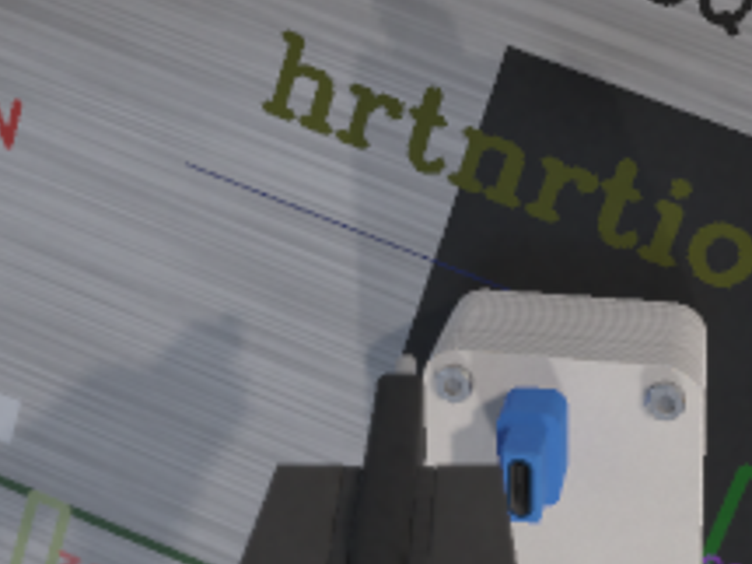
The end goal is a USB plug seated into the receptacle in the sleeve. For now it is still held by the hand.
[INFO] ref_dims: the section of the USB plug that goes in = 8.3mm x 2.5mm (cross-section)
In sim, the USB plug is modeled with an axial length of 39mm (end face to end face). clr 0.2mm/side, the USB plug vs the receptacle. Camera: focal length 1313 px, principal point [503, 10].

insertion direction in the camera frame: [0.18, -0.21, 0.96]
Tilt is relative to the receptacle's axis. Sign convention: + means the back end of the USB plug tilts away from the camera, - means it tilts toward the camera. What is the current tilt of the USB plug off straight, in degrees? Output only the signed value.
+4
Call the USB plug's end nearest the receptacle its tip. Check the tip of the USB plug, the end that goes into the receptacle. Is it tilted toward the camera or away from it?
Toward the camera
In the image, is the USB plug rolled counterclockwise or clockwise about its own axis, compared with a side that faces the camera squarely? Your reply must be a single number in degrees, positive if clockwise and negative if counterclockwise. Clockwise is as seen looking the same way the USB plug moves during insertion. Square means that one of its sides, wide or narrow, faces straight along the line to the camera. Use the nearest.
-8
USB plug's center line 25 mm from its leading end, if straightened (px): [346, 496]
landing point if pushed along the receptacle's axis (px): [454, 289]
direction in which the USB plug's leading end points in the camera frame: [0.01, -0.34, 0.94]
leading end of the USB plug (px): [406, 382]
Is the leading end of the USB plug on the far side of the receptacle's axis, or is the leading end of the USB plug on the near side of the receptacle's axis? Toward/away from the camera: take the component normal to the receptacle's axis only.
near side
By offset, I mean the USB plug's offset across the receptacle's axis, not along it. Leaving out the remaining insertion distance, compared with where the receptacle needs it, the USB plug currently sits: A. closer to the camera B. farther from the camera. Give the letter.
A
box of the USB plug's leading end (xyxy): [396, 353, 417, 409]
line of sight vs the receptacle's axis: 34°
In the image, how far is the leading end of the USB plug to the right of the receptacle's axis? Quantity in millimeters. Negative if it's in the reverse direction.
-19
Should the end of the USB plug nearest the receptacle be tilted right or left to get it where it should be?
right
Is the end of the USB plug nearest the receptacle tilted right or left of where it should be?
left
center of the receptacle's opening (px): [520, 488]
